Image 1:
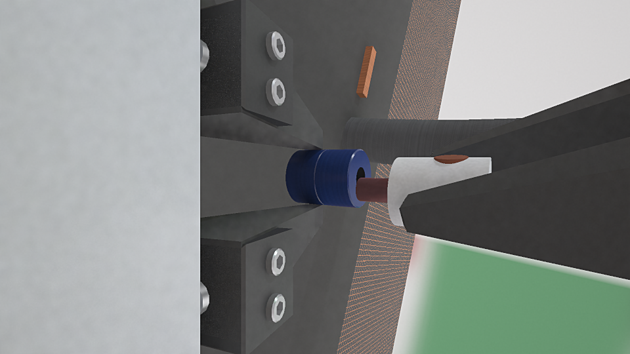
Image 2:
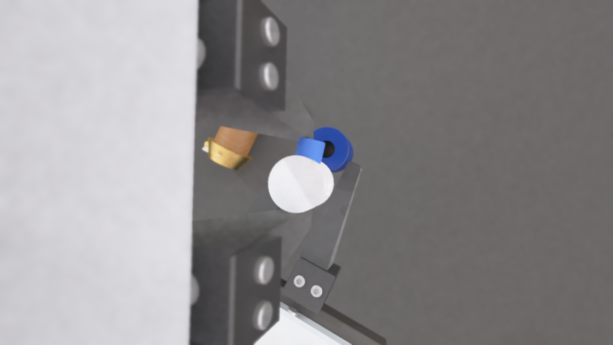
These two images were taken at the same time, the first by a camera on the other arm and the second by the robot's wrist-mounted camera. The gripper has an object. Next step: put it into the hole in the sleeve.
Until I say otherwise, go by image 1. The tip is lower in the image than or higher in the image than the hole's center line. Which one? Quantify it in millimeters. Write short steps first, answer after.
Tip at [360, 189], hole at [360, 178]
Gap along the axis ≈ 5.9 mm
Pushed straight in, it lands at [341, 188]
Its miss has a component of 10.5 px down in the image
Scale that way ≈ 3.2 px/mm
Offset = 10.5 / 3.2 = 3.3 mm
=> lower, 3.3 mm
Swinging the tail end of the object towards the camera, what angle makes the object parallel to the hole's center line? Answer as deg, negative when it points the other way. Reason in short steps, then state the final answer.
Tip at [360, 189]
10 mm back along its center line: [394, 191]
If it were straight, that would be at [394, 191]
The difference has a component of 0.0 px farther from the camera
At about 1.13 px/mm, that's 0.0 / 1.13 = 0.0 mm
Its tail end leans asin(0.0 / 10) = 0° that way
=> 0
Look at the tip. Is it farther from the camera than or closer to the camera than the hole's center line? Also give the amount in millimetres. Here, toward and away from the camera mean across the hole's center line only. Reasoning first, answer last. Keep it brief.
Tip at [360, 189], hole at [360, 178]
Gap along the axis ≈ 5.9 mm
Pushed straight in, it lands at [341, 188]
Its miss has a component of 18.9 px closer to the camera
Scale that way ≈ 1.34 px/mm
Offset = 18.9 / 1.34 = 14.1 mm
=> closer, 14.1 mm
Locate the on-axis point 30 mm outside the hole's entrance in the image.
[459, 182]
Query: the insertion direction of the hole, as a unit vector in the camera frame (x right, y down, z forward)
[-0.86, -0.03, 0.52]
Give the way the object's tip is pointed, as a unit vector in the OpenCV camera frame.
[-0.86, -0.03, 0.52]
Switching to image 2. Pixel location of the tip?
[315, 182]
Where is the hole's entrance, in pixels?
[326, 149]
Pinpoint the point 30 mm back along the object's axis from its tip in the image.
[297, 183]
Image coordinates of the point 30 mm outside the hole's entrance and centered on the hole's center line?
[311, 141]
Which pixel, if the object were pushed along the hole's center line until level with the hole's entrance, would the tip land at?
[318, 181]
